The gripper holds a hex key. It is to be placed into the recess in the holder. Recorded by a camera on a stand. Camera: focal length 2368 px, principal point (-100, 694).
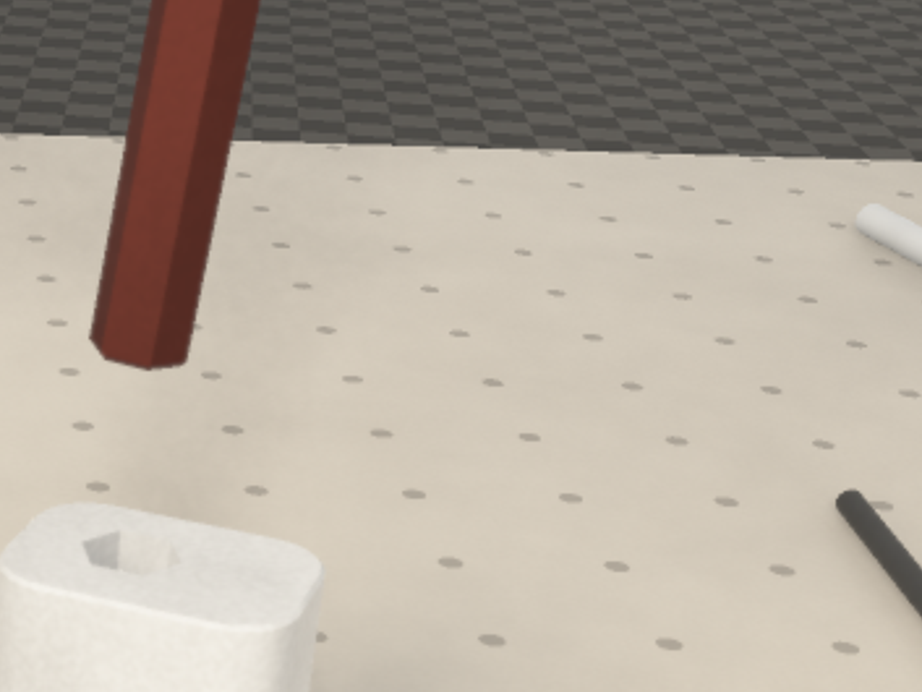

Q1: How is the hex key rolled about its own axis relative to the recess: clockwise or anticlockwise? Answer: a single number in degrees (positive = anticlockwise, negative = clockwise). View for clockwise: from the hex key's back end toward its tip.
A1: 2
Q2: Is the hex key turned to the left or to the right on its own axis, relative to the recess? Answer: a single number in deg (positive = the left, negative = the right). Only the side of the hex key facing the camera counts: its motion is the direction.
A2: -2
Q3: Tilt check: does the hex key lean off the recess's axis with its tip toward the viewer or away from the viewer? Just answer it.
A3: Toward
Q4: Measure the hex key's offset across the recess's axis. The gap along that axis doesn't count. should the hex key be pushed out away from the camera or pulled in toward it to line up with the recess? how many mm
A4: pushed out away from the camera, 3.4 mm
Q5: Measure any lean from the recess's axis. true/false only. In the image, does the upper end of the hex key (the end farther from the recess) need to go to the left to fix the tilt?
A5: true
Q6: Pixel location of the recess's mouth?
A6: (131, 552)
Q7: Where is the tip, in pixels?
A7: (136, 356)
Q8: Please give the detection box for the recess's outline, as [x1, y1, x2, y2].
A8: [82, 531, 180, 574]
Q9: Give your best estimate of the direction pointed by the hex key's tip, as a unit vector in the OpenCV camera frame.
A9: [-0.14, 0.89, 0.42]
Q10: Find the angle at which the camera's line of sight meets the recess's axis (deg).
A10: 65
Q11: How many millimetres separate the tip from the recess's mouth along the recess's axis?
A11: 22.3 mm
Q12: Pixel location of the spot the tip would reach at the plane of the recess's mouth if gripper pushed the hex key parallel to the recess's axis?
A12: (117, 565)
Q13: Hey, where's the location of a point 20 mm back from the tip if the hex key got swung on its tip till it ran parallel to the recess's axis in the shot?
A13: (154, 151)
